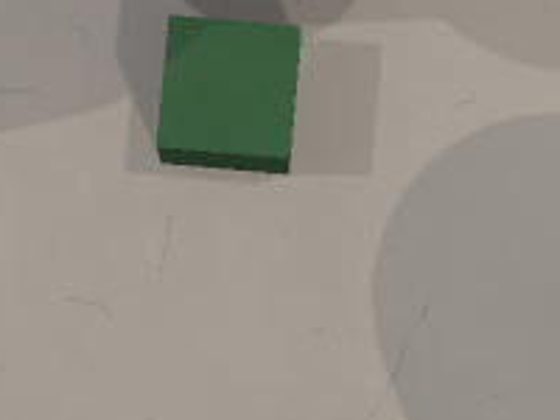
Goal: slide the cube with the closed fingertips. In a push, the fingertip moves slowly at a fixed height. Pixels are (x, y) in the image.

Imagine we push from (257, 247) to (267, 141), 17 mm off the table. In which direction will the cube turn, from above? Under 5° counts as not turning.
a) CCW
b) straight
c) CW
a

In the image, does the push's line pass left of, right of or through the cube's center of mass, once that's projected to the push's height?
Right of it

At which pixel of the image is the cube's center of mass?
(230, 96)
